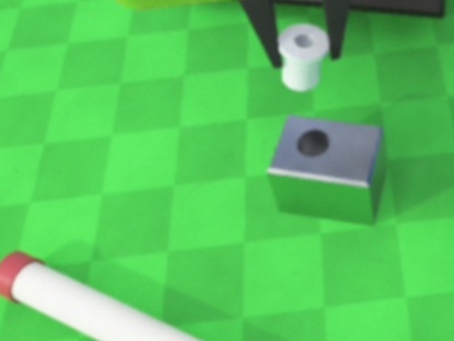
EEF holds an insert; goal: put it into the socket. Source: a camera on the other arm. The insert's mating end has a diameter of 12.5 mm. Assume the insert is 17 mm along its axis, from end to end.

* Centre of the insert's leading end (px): (300, 77)
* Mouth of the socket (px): (313, 143)
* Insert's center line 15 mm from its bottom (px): (303, 46)
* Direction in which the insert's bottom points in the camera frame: [-0.14, 0.70, 0.70]
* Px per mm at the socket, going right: 2.6
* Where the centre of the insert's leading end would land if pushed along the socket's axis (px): (314, 137)
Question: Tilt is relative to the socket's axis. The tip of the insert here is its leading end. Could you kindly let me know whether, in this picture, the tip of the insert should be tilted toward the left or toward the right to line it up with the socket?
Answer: The tip should be tilted toward the right.
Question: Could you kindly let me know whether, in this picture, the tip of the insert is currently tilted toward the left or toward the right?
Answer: The tip is tilted toward the left.
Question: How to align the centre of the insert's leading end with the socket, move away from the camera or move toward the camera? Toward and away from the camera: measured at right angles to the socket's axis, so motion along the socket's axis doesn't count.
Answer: Toward
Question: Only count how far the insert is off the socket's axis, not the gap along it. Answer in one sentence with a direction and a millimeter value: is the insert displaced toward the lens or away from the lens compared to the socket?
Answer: It is displaced 2.5 mm away from the lens.
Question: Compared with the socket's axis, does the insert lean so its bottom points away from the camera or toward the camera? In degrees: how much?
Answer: Toward, 2.0°
